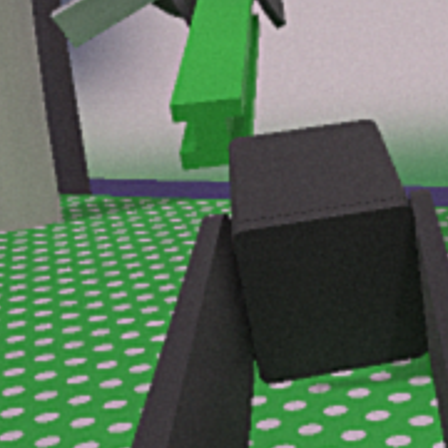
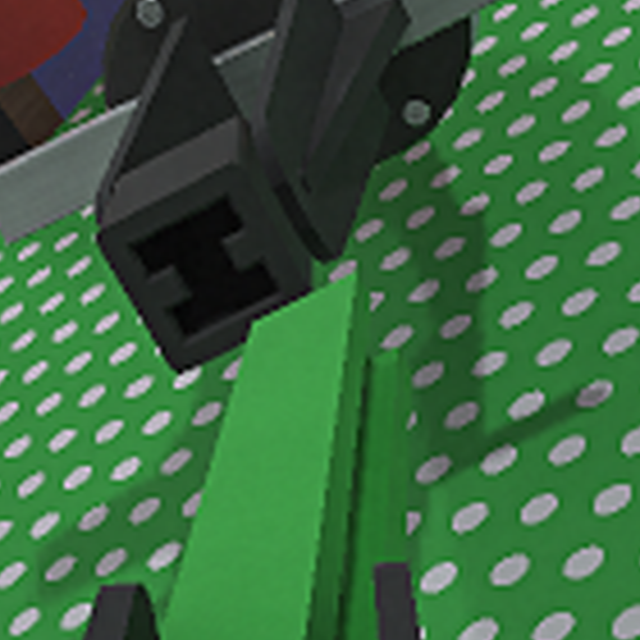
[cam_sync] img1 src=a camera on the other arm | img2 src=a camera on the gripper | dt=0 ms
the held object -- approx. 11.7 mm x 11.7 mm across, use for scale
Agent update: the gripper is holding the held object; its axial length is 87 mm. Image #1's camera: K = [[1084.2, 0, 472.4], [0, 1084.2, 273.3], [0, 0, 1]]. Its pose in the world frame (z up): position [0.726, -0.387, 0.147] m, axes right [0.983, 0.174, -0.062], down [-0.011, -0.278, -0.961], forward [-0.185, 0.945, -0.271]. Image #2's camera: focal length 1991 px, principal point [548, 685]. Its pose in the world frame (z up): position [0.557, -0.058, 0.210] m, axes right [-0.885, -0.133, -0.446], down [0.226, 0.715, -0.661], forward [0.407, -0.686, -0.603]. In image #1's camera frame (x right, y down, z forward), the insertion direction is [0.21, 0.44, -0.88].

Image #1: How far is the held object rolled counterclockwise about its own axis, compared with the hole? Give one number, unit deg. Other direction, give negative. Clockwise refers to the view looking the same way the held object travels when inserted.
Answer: 0
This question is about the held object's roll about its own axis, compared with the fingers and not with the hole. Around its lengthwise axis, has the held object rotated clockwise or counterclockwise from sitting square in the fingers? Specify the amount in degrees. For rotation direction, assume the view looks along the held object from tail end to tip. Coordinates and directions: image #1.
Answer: counterclockwise, 24 degrees
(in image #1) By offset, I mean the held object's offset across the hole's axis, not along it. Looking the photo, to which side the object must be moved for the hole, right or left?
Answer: Right
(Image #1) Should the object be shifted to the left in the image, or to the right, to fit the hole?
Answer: It should be shifted to the right.
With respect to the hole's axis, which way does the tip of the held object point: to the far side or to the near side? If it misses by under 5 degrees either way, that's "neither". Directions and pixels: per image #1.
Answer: neither
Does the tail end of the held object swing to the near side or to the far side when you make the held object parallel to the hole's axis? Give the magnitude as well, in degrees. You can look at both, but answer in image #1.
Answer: far side, 2 degrees
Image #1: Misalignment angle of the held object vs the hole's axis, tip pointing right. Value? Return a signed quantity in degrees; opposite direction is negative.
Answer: -3
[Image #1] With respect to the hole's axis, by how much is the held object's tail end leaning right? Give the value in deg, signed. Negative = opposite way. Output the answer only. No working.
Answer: 3
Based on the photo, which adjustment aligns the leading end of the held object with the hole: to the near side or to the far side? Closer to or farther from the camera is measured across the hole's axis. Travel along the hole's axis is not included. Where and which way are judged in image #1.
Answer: near side
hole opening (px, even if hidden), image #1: [313, 197]
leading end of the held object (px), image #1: [211, 134]
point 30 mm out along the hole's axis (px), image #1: [297, 126]
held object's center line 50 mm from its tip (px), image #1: [224, 49]
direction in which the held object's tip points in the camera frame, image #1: [0.15, 0.47, -0.87]
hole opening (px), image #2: [206, 270]
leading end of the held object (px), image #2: [332, 348]
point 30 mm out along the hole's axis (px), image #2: [195, 343]
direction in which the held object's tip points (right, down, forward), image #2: [-0.05, -0.45, 0.89]
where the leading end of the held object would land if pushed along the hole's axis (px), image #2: [326, 243]
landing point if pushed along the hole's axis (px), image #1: [211, 238]
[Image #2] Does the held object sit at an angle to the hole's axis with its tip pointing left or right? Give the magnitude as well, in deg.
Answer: right, 4 degrees
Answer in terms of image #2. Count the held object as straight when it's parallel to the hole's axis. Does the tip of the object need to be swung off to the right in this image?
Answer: No.
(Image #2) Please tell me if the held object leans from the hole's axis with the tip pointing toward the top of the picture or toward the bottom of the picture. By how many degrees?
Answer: 0 degrees
